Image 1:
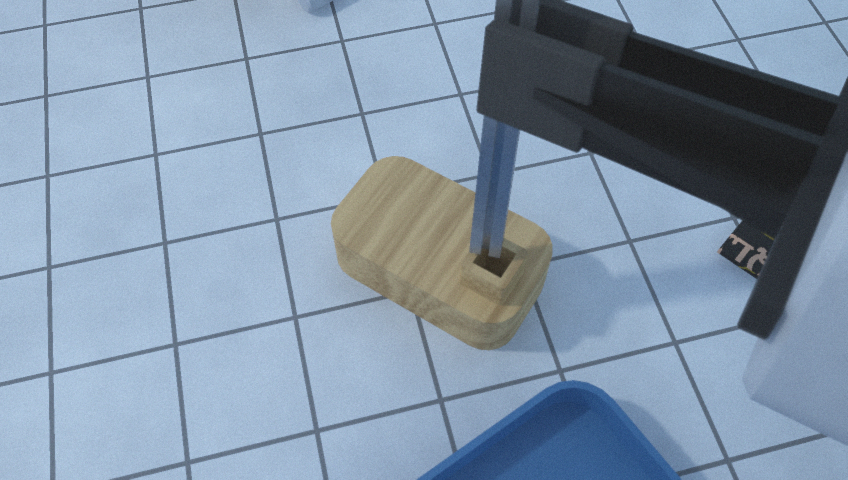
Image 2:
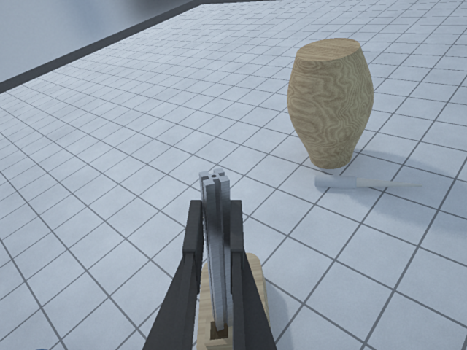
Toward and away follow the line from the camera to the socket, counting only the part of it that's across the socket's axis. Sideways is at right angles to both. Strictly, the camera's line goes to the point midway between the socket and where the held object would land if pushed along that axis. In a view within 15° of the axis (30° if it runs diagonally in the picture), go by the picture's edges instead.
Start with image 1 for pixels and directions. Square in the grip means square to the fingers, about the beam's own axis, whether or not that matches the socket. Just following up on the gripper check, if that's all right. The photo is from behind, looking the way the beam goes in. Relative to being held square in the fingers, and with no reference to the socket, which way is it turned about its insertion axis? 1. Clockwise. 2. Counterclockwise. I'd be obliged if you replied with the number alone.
2
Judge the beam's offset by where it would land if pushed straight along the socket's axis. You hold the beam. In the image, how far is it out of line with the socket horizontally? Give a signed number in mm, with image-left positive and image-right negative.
+3 mm
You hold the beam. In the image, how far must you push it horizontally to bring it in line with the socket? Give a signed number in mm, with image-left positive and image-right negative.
-3 mm
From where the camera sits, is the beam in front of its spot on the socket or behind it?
behind
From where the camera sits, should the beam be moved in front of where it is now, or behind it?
in front
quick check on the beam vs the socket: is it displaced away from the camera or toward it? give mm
away from the camera, 4 mm
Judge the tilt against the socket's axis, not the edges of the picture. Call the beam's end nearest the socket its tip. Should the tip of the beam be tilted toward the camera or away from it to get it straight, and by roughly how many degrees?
Away from the camera, 12.0°
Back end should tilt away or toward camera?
toward
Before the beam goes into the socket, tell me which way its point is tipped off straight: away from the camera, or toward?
Toward
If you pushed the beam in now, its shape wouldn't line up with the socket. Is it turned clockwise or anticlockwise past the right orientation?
It's turned anticlockwise past it.
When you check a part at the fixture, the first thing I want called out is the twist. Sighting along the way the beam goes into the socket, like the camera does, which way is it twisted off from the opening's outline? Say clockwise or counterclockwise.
counterclockwise
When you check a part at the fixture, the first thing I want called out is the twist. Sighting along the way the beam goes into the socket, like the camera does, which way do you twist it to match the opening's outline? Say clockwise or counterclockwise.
clockwise
